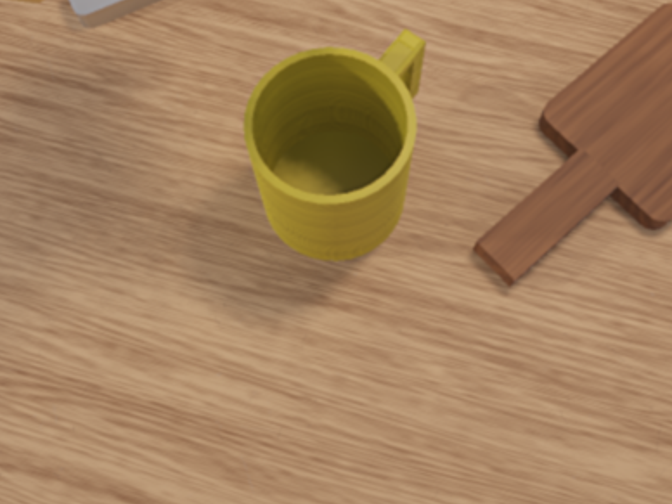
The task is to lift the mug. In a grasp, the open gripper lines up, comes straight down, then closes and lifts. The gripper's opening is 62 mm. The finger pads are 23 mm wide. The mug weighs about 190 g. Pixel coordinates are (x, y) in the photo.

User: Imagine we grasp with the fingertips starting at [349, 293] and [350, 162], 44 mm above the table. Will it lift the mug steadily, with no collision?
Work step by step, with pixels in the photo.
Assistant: Way in: clear.
The fingers overlap it by 41 mm from their tips.
Width at the pads: 9 mm
Once gripped, the pads press on it about 10° from head-on.
Weight: about 190 g
Center of mass: [340, 156], 38 mm horizontally from the middle of where it's gripped
The pads can hold that.
Answer: Yes
